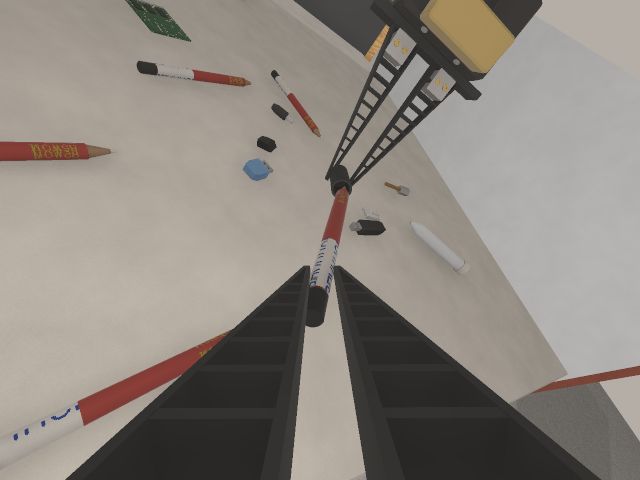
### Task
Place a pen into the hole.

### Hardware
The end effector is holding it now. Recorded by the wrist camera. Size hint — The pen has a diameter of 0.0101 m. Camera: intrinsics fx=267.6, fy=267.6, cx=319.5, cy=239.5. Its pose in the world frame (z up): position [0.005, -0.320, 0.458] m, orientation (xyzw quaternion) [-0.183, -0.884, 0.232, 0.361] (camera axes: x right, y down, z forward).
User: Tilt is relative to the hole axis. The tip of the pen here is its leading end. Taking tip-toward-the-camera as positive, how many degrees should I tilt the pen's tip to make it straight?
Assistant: 3.1 degrees
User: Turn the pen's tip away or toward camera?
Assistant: toward
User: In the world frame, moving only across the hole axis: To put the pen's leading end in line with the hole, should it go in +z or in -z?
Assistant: -z
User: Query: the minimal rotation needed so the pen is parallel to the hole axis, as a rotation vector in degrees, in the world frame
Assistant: [2, -5, 8]
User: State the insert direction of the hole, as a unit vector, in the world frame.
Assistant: [-0.69, -0.69, -0.24]
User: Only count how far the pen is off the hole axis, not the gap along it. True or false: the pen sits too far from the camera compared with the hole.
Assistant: False
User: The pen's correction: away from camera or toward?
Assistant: Away from the camera.
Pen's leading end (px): (344, 186)
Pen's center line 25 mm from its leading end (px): (341, 199)
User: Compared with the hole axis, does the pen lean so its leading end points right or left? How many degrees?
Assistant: 9.5° right
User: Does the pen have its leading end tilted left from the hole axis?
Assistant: No
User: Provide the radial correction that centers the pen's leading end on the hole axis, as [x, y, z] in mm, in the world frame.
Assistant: [-0.7, 2.8, -5.9]
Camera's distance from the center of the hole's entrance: 23.8 cm
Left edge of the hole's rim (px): (333, 191)
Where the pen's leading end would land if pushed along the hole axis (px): (343, 182)
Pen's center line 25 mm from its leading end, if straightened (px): (347, 199)
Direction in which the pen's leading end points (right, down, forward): [0.17, -0.53, 0.83]
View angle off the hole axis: 22.9°
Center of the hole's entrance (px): (341, 189)
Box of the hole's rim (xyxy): [333, 181, 349, 197]
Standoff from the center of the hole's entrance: 1.0 cm
